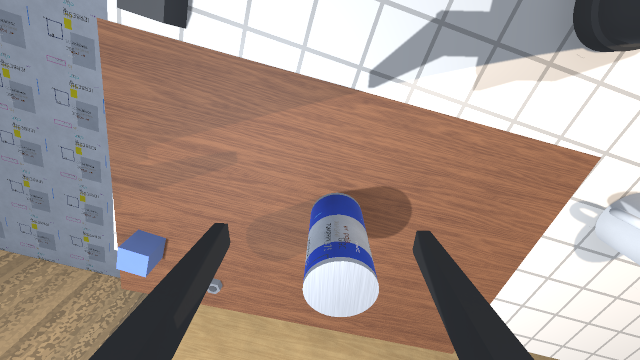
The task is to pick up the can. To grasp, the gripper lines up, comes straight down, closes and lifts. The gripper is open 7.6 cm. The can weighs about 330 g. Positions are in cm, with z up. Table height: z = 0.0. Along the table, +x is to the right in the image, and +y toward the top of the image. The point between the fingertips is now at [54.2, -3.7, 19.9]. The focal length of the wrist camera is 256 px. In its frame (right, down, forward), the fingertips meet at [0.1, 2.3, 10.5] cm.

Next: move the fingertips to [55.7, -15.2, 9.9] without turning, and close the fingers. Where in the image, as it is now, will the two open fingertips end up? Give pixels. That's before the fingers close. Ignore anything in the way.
[298, 270] and [379, 273]

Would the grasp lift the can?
Yes

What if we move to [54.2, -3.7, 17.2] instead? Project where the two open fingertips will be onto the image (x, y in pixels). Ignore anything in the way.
[246, 201] and [396, 206]

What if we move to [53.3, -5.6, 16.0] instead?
[240, 219] and [371, 224]

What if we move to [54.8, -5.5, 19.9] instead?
[246, 266] and [420, 273]

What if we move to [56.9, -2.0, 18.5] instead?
[295, 181] and [472, 187]

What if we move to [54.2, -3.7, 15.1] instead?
[258, 183] and [388, 187]

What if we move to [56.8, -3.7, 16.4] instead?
[299, 194] and [442, 199]

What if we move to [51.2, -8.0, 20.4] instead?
[174, 315] and [338, 322]

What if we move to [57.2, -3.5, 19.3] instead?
[303, 222] and [483, 229]
